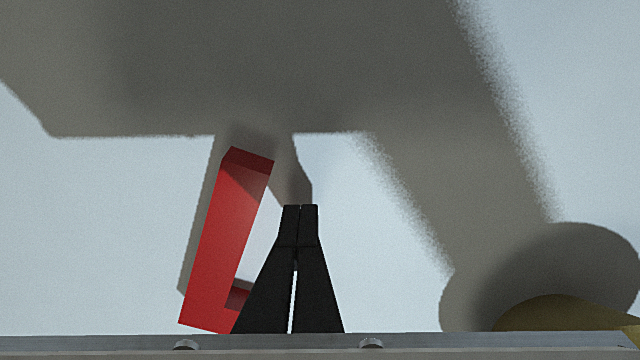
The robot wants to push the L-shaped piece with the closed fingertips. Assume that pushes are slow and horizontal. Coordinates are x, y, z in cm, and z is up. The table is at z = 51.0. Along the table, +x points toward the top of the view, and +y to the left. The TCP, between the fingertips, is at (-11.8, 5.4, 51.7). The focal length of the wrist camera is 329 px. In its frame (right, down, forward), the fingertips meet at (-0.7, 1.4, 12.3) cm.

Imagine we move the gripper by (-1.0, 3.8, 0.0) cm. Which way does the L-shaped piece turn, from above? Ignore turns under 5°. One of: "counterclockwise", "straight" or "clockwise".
counterclockwise

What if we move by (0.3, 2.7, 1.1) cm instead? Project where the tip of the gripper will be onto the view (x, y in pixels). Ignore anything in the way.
(218, 227)

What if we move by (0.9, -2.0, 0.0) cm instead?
(357, 195)

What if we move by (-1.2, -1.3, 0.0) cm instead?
(334, 241)
